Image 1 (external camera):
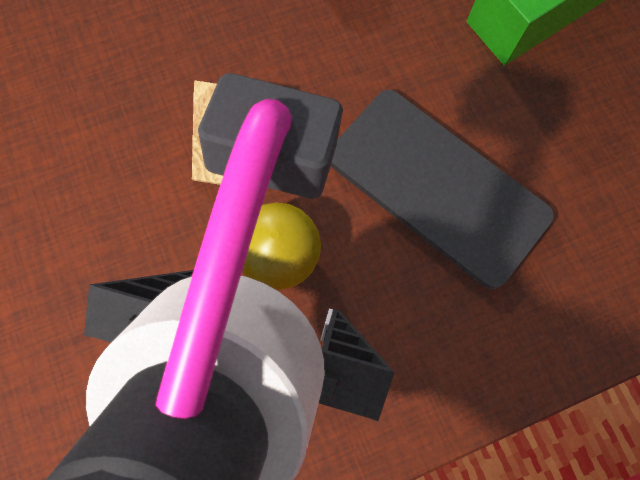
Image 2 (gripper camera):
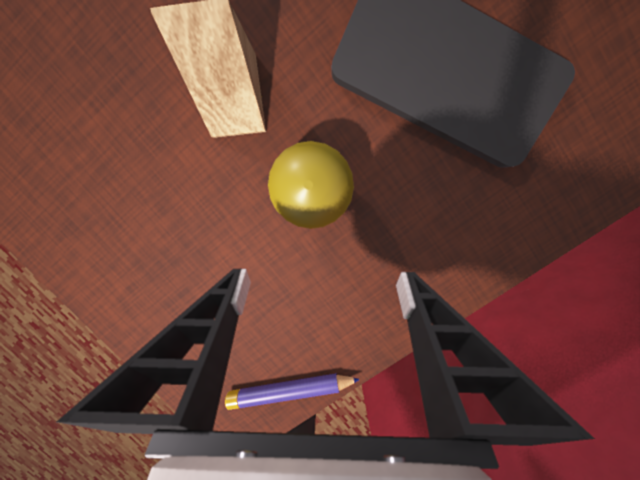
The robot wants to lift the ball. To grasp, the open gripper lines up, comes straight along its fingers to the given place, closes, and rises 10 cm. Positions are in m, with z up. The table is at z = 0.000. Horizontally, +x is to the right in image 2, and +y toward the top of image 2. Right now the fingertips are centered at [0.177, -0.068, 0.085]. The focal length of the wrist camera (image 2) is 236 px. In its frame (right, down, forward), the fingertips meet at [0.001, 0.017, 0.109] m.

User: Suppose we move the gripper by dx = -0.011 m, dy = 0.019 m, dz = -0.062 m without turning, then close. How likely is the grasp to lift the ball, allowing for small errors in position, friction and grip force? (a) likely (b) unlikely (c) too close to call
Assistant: b
